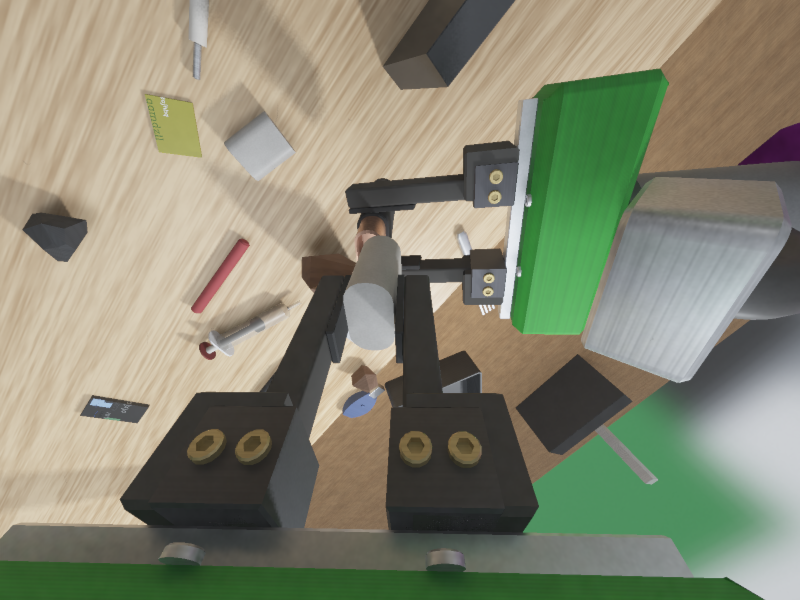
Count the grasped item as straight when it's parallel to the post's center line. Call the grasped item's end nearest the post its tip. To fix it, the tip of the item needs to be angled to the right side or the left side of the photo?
It needs to be angled to the left side.
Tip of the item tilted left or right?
Right
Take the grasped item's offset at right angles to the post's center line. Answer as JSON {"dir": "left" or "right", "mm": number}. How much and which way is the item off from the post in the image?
{"dir": "right", "mm": 6.5}
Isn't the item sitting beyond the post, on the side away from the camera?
No
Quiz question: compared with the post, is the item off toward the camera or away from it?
Toward it
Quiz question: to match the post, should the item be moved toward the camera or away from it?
Away from it
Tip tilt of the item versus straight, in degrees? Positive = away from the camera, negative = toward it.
-2°
